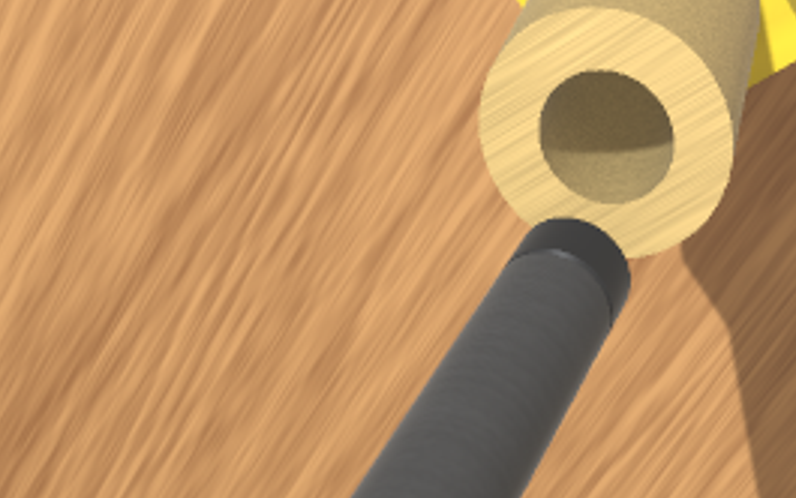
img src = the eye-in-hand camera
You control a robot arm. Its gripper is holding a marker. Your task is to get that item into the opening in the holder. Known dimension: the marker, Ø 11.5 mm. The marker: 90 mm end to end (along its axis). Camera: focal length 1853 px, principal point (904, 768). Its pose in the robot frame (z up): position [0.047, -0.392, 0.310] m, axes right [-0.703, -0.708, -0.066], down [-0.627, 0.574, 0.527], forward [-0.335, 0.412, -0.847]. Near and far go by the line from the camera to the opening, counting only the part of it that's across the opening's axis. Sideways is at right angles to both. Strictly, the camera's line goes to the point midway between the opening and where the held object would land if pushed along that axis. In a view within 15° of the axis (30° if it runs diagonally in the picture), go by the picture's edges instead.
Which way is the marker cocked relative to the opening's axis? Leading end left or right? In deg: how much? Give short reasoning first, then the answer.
Leading end at (576, 268)
30 mm back along its center line: (485, 419)
If it were straight, that would be at (528, 411)
The difference has a component of 38.0 px left
At about 11.97 px/mm, that's 38.0 / 11.97 = 3.2 mm
Its rear end leans asin(3.2 / 30) = 6° that way, so its leading end points right
Answer: Right, 6°
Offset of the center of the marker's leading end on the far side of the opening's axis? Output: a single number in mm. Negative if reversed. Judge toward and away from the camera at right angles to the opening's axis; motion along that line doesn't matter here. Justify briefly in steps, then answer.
Leading end at (576, 268), opening at (606, 138)
Gap along the axis ≈ 0.8 mm
Pushed straight in, it lands at (577, 265)
Its miss has a component of 128.3 px farther from the camera
Scale that way ≈ 9.68 px/mm
Offset = 128.3 / 9.68 = 13.3 mm
Answer: 13.3
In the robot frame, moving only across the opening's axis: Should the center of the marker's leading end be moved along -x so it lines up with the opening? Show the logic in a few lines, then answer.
Move right ≈ -1.3 mm, along [-0.92, -0.37, -0.11]
Move farther from the camera ≈ -13.2 mm, along [-0.36, 0.93, -0.08]
x: -1.3 × -0.92 + -13.2 × -0.36 = 5.9 mm
Answer: No
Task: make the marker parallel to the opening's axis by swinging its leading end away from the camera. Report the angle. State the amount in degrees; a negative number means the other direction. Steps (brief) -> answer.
If it were straight, the marker would be seen about 25° from end-on
It's seen about 30° from end-on
Its rear end leans 30 - 25 = 5° farther from the camera, so its leading end points closer to the camera
Answer: 5
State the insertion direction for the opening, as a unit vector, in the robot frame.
[0.13, -0.04, -0.99]
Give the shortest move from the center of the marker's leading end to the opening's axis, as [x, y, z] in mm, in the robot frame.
[5.9, -11.9, 1.2]
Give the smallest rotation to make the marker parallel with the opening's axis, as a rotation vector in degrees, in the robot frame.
[6, -4, 1]
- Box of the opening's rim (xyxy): [538, 70, 674, 203]
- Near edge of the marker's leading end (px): (590, 227)
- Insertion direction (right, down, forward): [0.00, -0.62, 0.78]
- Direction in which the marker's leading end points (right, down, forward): [0.13, -0.64, 0.76]
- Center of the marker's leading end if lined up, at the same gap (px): (605, 141)
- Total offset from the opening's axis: 13.3 mm
